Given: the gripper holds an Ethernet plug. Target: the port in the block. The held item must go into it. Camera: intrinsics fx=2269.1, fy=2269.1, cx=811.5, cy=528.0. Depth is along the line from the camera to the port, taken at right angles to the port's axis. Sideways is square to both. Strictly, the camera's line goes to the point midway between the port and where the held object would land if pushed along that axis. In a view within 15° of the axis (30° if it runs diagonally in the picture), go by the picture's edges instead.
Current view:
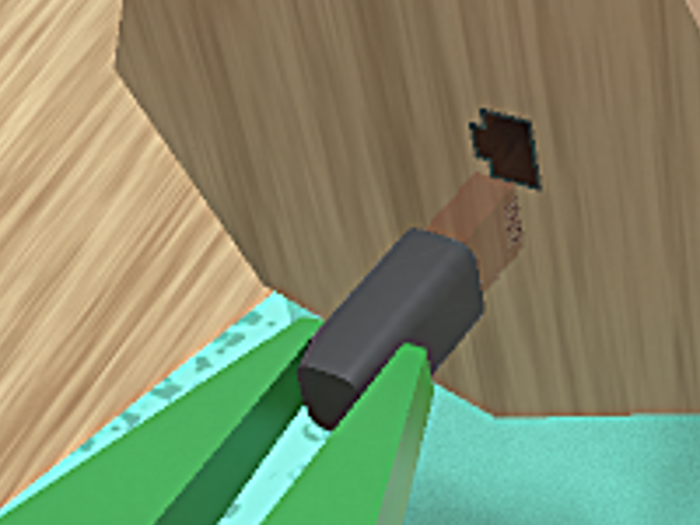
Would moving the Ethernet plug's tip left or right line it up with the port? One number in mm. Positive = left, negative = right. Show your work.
Leading end at x=500, y=208, port at x=510, y=149
Gap along the axis ≈ 11.0 mm
Pushed straight in, it lands at x=534, y=160
Its miss has a component of 25.6 px right
Scale that way ≈ 6.91 px/mm
Offset = 25.6 / 6.91 = 3.7 mm
=> 3.7

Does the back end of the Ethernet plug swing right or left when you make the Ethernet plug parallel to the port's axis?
Right

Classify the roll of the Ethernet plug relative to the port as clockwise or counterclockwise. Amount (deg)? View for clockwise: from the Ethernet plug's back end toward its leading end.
Counterclockwise, 1 degree

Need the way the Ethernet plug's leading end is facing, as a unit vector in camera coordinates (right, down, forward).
[0.42, -0.67, 0.60]

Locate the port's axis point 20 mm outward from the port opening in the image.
x=447, y=237

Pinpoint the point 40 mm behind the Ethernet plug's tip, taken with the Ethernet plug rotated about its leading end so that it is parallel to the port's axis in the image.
x=366, y=398

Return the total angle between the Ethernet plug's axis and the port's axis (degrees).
4 degrees
